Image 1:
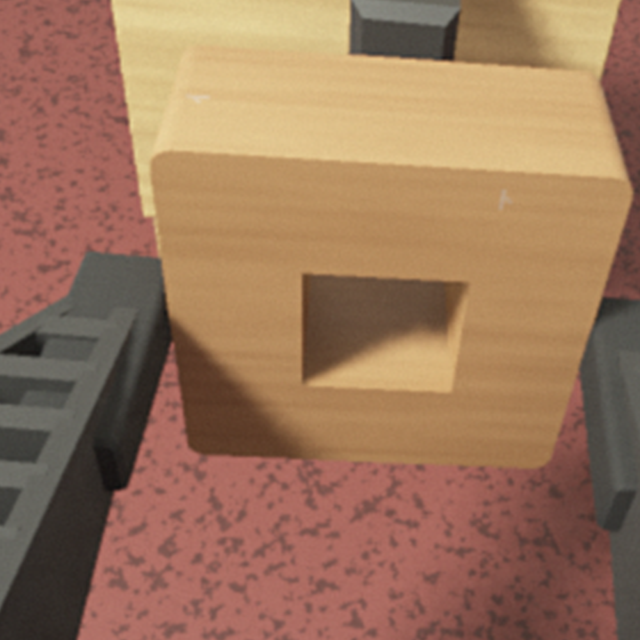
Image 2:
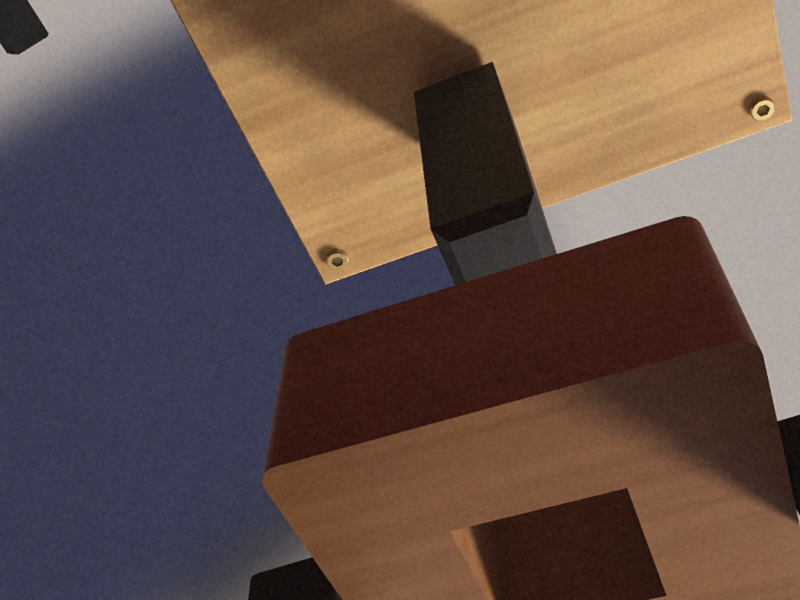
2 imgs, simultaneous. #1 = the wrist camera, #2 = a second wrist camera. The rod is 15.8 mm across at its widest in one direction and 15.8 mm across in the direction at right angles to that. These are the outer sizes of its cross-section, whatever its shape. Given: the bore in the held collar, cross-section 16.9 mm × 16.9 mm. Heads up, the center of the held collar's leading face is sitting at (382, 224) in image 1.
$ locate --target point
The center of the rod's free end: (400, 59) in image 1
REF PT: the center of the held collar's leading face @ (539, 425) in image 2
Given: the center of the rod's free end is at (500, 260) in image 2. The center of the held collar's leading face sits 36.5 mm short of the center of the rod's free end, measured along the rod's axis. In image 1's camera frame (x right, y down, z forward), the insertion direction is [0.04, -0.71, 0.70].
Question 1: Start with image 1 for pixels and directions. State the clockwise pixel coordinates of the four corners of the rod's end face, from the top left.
(362, 17), (445, 26), (436, 98), (358, 91)
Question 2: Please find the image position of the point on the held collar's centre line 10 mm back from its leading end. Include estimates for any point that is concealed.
(382, 280)
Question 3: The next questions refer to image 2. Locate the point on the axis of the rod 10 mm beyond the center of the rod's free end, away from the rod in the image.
(509, 300)
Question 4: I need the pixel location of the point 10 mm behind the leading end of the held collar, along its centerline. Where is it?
(550, 493)
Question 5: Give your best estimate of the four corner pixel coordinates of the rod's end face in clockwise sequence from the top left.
(449, 242), (527, 215), (550, 278), (475, 303)
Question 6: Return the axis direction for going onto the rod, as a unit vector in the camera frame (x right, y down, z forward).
[-0.03, -0.57, 0.82]
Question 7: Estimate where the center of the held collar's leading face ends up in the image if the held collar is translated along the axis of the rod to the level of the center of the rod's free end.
(499, 251)
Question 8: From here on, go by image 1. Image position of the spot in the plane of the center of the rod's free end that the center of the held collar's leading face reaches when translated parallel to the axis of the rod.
(397, 69)
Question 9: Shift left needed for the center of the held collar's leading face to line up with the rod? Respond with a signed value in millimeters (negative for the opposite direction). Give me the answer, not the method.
-0.4
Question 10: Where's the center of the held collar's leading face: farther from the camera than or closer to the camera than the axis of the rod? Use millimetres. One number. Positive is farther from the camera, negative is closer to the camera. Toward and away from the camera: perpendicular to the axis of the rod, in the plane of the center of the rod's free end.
1.7
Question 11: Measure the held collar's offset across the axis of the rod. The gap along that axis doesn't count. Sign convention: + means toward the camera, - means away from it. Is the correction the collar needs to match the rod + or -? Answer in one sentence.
The correction is +.
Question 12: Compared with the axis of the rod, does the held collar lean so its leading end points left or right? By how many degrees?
3.0° left
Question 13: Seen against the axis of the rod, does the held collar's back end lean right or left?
right
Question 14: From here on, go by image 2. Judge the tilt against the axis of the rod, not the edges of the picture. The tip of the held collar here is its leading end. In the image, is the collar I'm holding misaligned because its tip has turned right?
Yes
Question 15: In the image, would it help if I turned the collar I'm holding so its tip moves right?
No
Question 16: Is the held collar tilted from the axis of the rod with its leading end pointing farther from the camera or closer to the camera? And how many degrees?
0.3° closer
